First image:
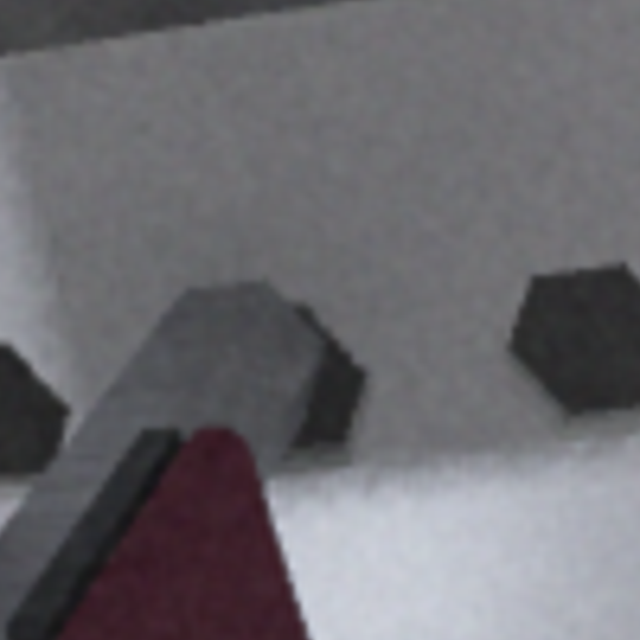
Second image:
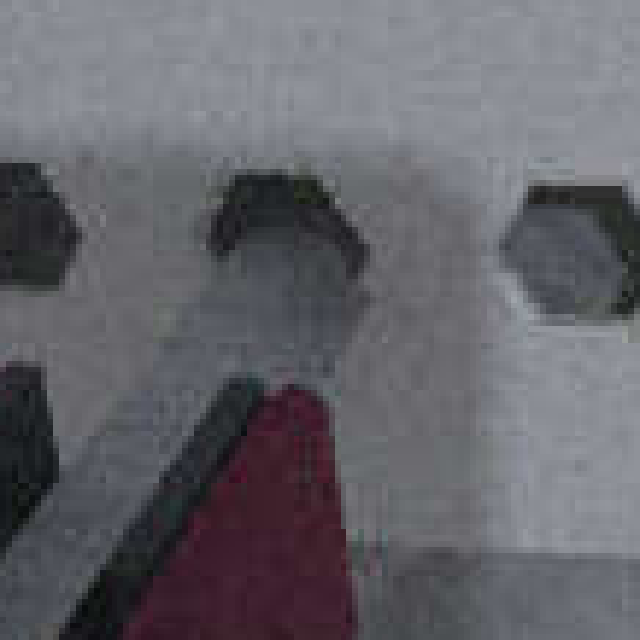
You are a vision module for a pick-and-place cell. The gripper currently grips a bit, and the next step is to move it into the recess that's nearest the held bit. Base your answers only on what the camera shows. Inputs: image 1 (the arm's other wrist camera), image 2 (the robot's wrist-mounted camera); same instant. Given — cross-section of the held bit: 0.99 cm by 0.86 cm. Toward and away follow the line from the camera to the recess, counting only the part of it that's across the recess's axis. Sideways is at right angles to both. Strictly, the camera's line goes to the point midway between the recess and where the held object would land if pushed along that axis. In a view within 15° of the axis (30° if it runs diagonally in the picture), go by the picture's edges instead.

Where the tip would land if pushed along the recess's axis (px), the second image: (298, 290)
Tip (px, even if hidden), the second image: (297, 291)
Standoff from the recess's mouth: 0 mm
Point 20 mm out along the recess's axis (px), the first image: (168, 567)
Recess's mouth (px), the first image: (276, 391)
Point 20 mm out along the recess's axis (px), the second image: (170, 399)
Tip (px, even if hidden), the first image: (247, 350)
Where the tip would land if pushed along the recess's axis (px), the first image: (247, 349)
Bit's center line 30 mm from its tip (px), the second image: (130, 545)
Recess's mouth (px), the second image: (279, 249)
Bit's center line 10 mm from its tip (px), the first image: (194, 430)

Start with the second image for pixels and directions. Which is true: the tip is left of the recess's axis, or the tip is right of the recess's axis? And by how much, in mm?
Right, 2 mm

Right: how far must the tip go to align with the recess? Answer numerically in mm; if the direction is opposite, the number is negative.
-2
